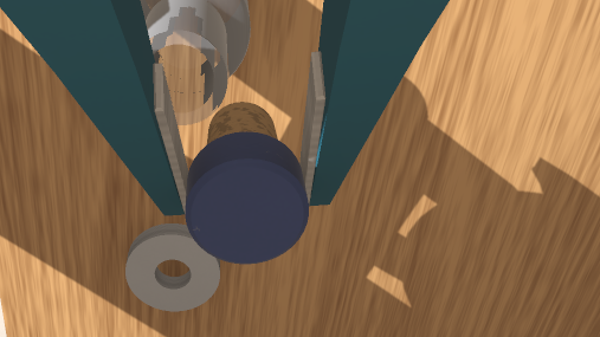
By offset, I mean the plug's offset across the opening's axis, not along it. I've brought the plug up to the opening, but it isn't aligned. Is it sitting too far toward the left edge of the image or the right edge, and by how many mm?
The right edge, 13.5 mm

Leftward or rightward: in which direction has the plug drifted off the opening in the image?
Rightward

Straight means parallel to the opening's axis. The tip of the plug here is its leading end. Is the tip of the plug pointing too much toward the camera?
Yes

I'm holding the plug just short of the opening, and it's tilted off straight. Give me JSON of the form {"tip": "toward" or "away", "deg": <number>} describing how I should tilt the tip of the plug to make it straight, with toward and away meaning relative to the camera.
{"tip": "away", "deg": 2}

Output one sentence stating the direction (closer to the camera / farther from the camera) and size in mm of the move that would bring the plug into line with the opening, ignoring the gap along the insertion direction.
Move it 1.9 mm closer to the camera.
